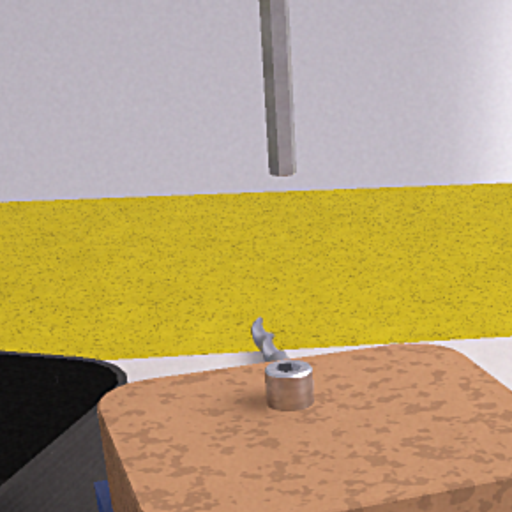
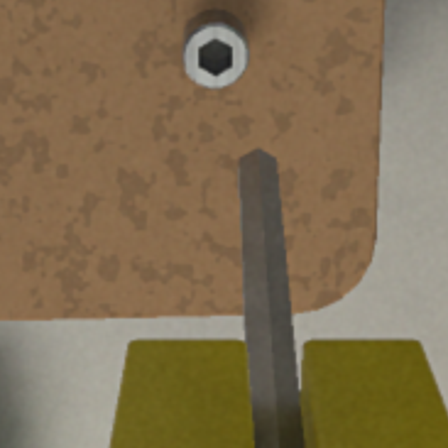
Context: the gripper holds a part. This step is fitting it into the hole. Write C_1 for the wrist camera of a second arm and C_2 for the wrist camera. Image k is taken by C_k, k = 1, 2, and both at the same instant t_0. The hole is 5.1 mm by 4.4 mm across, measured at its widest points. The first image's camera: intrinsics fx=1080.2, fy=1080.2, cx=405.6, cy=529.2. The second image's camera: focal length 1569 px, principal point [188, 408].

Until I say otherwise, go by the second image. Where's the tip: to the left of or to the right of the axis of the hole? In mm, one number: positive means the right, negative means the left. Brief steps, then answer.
Tip at [257, 167], hole at [215, 57]
Gap along the axis ≈ 33.0 mm
Pushed straight in, it lands at [247, 73]
Its miss has a component of 30.7 px to the right
Scale that way ≈ 7.79 px/mm
Offset = 30.7 / 7.79 = 3.9 mm
Final answer: 3.9
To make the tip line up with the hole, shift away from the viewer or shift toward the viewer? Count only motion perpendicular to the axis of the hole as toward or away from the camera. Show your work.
The second image: tip at [257, 167], hole at [215, 57]
The first image: tip at [283, 174], hole at [288, 367]
Let g be the gap along the axis, d the offset away from the second image's camera, and s the offset to the right in the second image
s ≈ 3.9 mm
In the second image it looks 12.1 mm out along the axis: 0.3 g + 0.95 d - 0.03 s = 12.1
In the first image it looks 32.5 mm out along the axis: 0.94 g + 0.12 d + 0.33 s = 32.5
Solving: g = 32.9 mm, d = 2.5 mm
Final answer: Toward
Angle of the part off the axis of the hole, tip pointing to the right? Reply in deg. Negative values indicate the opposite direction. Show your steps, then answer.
Tip at [257, 167]
50 mm back along its center line: [272, 388]
If it were straight, that would be at [280, 387]
The difference has a component of 8.3 px to the left
At about 12.07 px/mm, that's 8.3 / 12.07 = 0.7 mm
Its back end leans asin(0.7 / 50) = 1° that way, so its tip points to the right
Final answer: 1
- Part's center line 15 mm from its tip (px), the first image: [278, 79]
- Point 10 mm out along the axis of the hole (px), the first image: [285, 313]
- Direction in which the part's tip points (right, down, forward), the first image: [0.00, 0.87, 0.50]
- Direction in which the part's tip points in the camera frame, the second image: [0.01, -0.50, 0.87]
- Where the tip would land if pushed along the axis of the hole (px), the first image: [293, 358]
